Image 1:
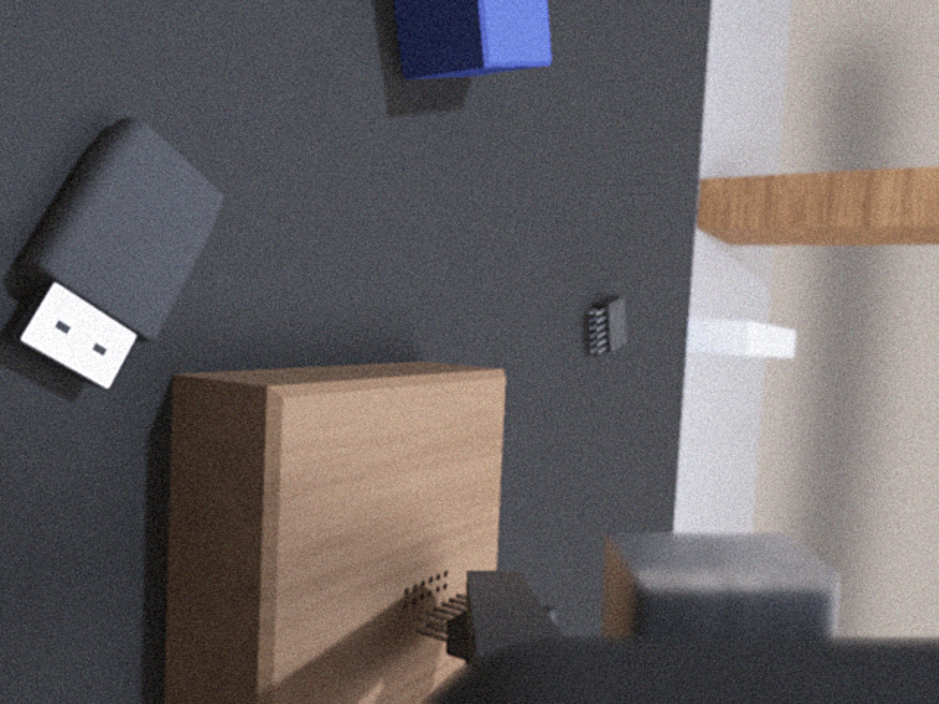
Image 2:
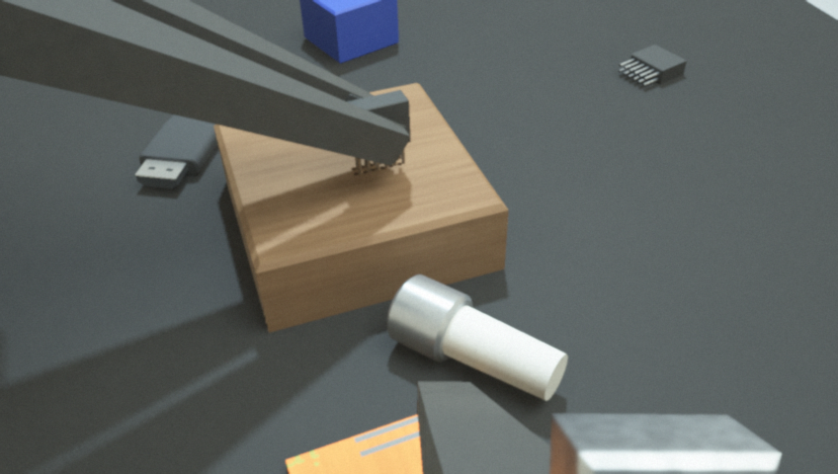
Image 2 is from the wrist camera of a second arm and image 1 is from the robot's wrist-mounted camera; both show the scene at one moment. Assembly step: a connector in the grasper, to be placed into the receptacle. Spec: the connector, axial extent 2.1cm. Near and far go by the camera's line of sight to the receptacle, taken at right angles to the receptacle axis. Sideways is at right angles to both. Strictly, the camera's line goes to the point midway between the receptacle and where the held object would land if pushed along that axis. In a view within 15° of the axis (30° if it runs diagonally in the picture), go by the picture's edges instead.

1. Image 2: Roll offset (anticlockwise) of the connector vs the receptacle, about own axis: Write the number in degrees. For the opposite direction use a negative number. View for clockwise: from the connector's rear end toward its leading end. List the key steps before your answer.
Across its leading end, its midline runs from (359, 171) to (401, 160)
Matched to the receptacle, that would run from (358, 170) to (402, 160)
So it's rolled about 2° anticlockwise
Answer: 2

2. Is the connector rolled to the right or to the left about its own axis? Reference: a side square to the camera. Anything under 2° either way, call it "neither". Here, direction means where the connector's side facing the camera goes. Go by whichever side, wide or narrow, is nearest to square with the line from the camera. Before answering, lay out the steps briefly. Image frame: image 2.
Across its leading end, its midline runs from (359, 171) to (401, 160)
Square to the camera, that would run from (357, 167) to (403, 164)
So it's rolled about 17° to the right
Answer: right

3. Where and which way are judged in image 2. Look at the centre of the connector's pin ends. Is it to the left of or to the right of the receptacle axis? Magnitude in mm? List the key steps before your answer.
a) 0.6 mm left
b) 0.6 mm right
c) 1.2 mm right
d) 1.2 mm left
Leading end at (380, 165), receptacle at (376, 166)
Gap along the axis ≈ 2.8 mm
Pushed straight in, it lands at (381, 173)
Its miss has a component of 4.1 px to the right
Scale that way ≈ 3.54 px/mm
Offset = 4.1 / 3.54 = 1.2 mm
Answer: c

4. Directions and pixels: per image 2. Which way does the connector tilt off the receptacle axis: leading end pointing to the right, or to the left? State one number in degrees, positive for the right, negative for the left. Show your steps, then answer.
Leading end at (380, 165)
20 mm back along its center line: (376, 103)
If it were straight, that would be at (376, 103)
The difference has a component of 0.2 px to the left
At about 3.82 px/mm, that's 0.2 / 3.82 = 0.1 mm
Its rear end leans asin(0.1 / 20) = 0° that way
Answer: 0

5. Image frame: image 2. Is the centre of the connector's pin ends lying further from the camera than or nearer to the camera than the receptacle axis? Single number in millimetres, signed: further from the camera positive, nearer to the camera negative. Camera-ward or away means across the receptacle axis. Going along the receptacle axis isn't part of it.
-3.7

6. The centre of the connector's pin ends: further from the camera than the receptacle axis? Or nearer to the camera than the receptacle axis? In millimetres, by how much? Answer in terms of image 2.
nearer, 3.7 mm
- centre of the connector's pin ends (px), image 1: (438, 612)
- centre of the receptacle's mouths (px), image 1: (426, 589)
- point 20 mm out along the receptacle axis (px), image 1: (518, 615)
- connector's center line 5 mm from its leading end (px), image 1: (460, 618)
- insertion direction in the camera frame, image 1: [-0.84, -0.07, 0.54]
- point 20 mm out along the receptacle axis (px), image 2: (372, 105)
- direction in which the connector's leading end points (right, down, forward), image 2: [0.03, 0.76, 0.65]
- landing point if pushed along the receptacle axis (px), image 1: (426, 609)
